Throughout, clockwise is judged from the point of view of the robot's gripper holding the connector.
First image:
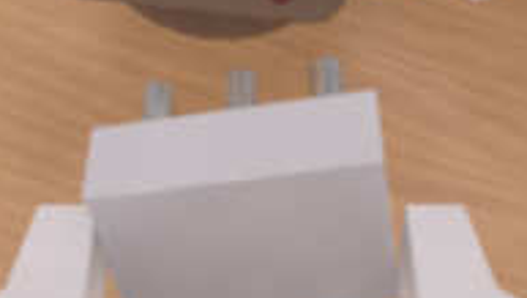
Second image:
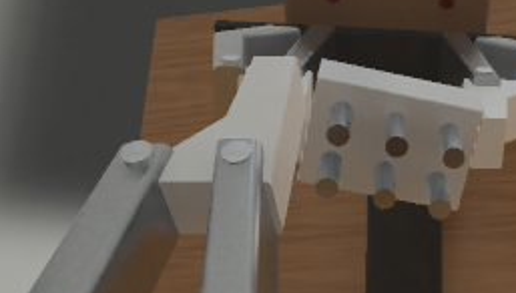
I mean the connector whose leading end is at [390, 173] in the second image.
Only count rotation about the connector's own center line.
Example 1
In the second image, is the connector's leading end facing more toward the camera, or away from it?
toward
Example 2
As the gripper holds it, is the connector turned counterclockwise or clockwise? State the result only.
counterclockwise
